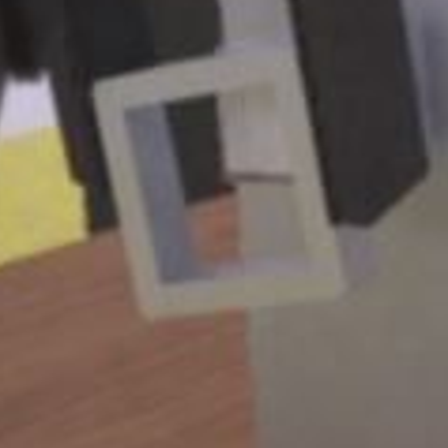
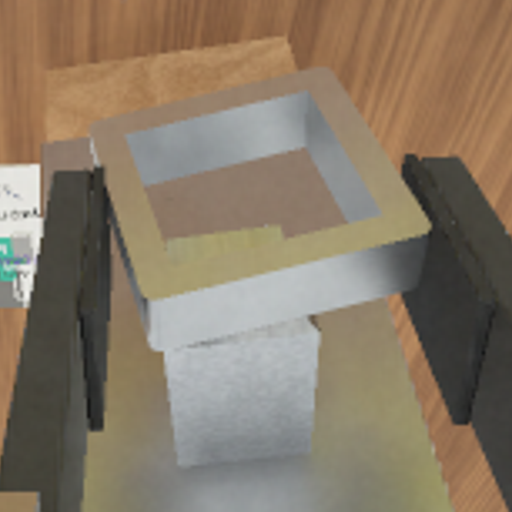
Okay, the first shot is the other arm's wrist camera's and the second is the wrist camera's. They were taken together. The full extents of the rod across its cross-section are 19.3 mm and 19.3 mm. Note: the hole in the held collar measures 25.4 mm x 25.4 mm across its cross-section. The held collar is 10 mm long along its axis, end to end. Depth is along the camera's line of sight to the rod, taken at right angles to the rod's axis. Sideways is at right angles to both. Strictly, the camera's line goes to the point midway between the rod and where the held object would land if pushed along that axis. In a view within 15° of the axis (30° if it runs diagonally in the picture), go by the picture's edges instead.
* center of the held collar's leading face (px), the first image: [252, 171]
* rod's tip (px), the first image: [269, 119]
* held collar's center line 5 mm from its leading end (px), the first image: [233, 178]
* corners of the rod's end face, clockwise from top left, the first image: [218, 65], [312, 65], [320, 174], [227, 171]
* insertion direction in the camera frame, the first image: [0.50, -0.08, 0.86]
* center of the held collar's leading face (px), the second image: [246, 227]
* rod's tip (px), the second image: [230, 274]
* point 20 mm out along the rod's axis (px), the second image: [225, 153]
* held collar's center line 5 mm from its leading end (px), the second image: [245, 199]
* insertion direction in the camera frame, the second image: [0.14, 0.62, 0.77]
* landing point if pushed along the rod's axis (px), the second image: [246, 230]
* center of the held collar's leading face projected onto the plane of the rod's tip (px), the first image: [254, 170]
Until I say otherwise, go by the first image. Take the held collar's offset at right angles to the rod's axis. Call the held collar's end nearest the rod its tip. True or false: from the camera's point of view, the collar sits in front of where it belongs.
False
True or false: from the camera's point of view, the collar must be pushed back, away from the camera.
False
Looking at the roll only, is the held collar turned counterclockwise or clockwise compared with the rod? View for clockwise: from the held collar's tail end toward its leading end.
counterclockwise
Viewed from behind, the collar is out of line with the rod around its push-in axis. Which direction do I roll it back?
Clockwise
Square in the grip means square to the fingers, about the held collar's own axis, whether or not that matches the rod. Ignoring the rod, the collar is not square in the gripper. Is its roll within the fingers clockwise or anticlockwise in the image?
Anticlockwise
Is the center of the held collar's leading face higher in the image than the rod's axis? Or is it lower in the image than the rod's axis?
lower
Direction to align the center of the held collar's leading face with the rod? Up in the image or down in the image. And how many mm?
up, 6.1 mm
